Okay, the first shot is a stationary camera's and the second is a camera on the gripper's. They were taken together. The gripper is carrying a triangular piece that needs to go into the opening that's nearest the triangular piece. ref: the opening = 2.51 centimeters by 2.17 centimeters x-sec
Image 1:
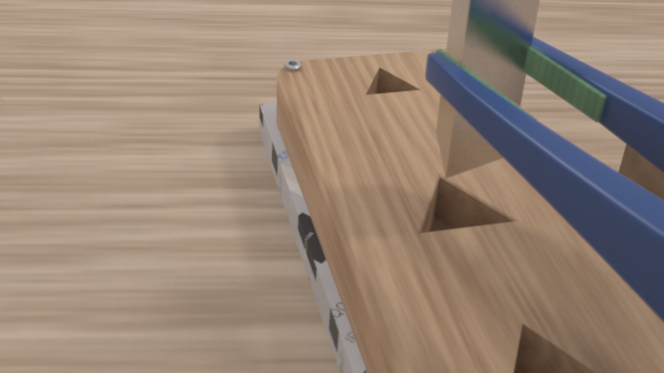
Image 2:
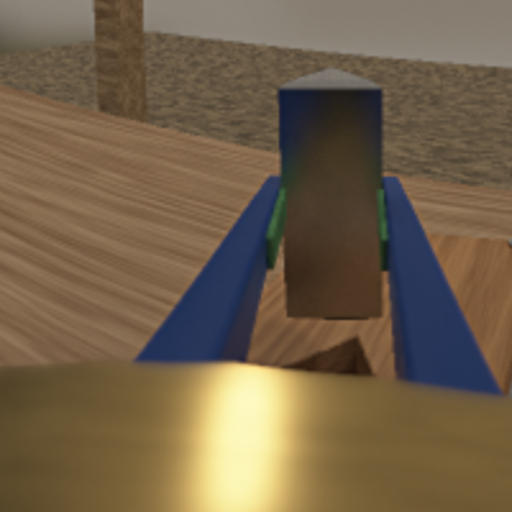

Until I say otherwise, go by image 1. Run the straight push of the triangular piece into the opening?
Not yet. Turn the triangular piece 17.7 degrees clockwise, as seen from its tail end. Then guide it straight in.
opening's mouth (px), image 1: [458, 208]
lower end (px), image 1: [463, 158]
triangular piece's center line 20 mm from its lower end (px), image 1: [473, 89]
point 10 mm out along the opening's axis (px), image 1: [463, 177]
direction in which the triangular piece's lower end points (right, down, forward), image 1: [-0.04, 0.80, 0.60]
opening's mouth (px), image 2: [337, 365]
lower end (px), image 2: [335, 308]
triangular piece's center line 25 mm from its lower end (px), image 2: [333, 208]
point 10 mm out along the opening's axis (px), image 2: [336, 330]
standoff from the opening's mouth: 15.5 mm
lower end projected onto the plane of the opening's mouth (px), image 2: [335, 364]
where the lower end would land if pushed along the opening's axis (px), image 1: [455, 207]
